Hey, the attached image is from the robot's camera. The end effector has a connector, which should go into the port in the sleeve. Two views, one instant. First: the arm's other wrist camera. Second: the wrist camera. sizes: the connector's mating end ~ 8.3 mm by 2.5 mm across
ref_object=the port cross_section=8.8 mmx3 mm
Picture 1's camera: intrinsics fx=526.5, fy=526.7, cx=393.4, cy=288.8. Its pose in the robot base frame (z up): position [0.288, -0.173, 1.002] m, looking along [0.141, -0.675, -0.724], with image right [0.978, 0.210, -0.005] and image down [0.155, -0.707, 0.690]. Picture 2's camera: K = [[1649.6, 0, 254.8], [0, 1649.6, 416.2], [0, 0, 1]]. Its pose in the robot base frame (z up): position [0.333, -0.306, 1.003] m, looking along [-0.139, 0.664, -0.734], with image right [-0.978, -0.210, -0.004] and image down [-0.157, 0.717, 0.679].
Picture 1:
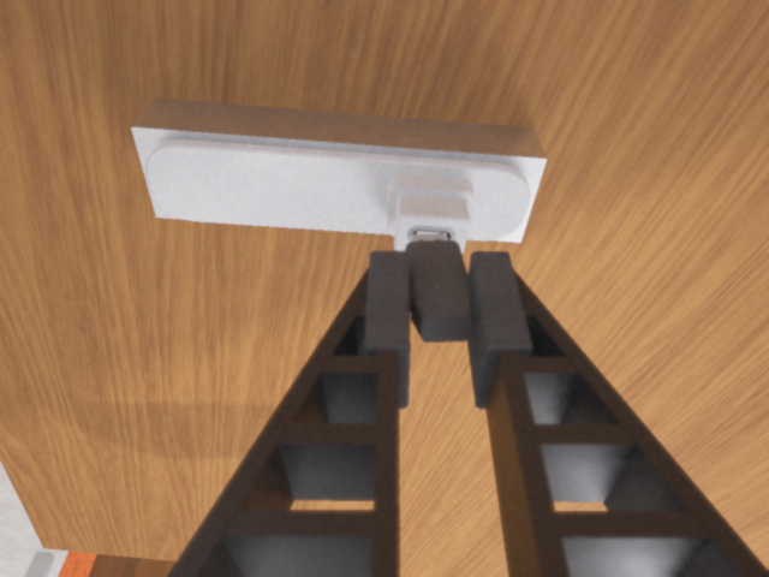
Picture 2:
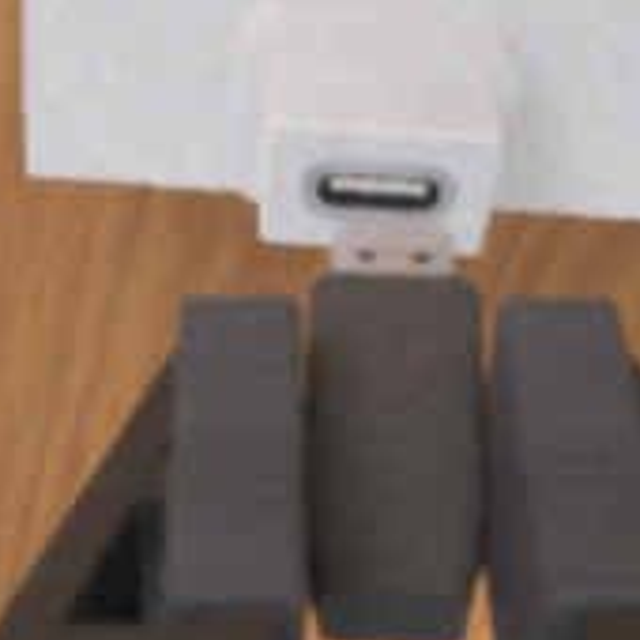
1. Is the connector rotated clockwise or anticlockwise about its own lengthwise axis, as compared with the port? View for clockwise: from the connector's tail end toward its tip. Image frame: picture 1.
Anticlockwise
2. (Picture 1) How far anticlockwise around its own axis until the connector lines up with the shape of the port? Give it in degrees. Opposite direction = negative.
-5
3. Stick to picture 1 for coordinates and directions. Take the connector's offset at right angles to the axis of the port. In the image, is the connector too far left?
Yes
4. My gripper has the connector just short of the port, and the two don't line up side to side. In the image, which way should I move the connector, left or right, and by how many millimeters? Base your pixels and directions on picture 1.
Right, 0.7 mm
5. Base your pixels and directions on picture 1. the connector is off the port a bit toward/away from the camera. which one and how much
toward, 1.7 mm
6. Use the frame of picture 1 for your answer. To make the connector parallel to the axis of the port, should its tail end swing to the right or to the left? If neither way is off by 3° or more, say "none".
Left
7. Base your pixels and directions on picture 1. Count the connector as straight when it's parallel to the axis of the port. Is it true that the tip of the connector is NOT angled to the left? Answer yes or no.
no
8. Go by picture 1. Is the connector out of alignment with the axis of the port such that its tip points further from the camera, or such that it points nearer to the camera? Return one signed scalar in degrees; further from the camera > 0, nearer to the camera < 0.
8
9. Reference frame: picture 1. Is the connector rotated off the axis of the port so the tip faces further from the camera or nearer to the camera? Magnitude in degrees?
Further, 8°
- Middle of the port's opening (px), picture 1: (431, 235)
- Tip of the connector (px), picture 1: (428, 238)
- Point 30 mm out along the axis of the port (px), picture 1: (439, 336)
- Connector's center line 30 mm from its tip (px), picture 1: (445, 325)
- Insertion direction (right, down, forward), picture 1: [0.01, -0.69, 0.72]
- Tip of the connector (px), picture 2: (392, 235)
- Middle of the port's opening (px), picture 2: (379, 192)
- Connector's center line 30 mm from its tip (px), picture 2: (392, 602)
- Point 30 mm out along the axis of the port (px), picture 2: (406, 500)
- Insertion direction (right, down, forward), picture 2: [0.00, -0.68, 0.73]
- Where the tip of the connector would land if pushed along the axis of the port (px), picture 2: (390, 211)
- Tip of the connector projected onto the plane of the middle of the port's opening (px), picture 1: (427, 230)
